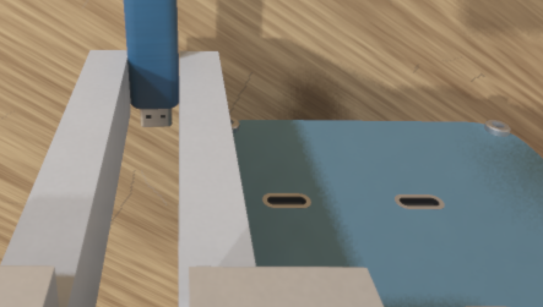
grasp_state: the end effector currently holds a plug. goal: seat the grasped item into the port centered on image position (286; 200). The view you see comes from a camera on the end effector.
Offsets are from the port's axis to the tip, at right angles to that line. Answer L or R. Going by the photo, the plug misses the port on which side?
L
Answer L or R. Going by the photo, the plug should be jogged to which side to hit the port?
R
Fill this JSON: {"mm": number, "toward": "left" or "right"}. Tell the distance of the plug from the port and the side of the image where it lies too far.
{"mm": 31.3, "toward": "left"}
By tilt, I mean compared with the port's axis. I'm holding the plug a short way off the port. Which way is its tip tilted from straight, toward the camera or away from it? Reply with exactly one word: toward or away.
away
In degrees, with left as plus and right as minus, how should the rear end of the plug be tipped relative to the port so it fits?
-2°
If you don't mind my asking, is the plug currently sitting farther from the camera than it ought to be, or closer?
farther
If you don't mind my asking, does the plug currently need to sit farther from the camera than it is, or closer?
closer
